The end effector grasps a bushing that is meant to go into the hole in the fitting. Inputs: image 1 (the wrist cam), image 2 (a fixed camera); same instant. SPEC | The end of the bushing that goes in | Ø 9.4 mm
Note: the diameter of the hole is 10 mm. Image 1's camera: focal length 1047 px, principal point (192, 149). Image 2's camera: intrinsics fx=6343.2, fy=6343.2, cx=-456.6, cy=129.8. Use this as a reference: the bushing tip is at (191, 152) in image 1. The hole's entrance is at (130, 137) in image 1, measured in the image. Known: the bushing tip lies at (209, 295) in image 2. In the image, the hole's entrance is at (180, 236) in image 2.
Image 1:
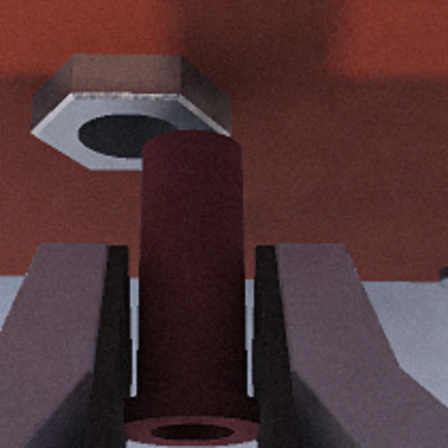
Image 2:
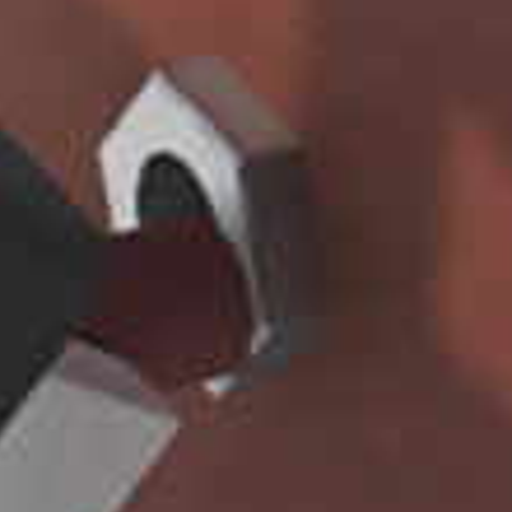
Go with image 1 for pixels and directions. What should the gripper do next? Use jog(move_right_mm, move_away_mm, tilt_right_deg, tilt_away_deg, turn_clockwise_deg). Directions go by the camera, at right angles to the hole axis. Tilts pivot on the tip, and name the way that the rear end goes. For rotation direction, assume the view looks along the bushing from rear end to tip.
jog(-5.8, 0.6, -1, 2, 0)
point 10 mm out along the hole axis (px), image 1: (126, 237)
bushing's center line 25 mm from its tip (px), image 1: (191, 422)
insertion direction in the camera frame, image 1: [0.02, -0.91, 0.41]
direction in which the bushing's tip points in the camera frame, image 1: [0.00, -0.90, 0.44]
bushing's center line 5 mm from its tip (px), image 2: (132, 315)
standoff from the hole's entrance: 1.7 mm
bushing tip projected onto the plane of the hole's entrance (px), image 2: (234, 287)
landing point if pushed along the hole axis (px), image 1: (192, 136)

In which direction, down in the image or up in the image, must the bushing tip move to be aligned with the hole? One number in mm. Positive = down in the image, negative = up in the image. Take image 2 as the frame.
-3.6
